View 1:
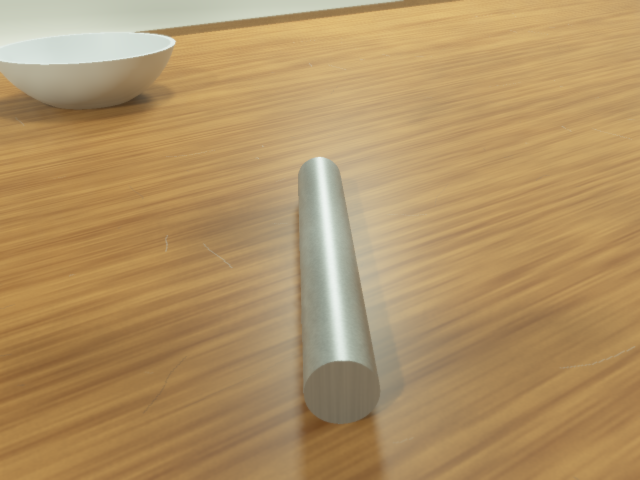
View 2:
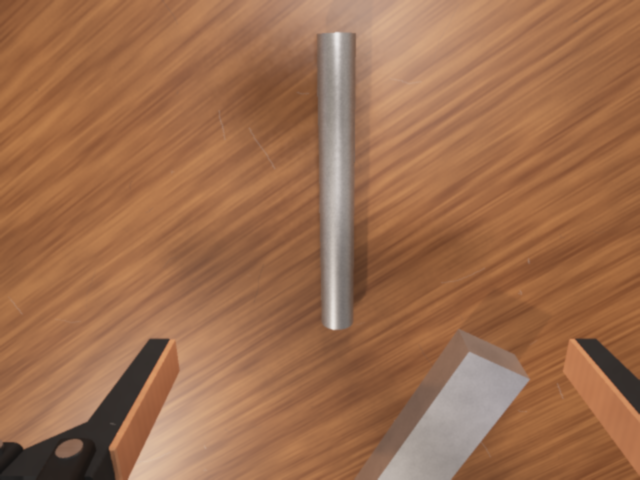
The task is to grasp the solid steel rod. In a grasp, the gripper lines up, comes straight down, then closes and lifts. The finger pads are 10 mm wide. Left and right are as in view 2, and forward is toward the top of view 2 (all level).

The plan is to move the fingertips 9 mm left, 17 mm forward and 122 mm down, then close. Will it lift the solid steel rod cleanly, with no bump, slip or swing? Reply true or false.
false
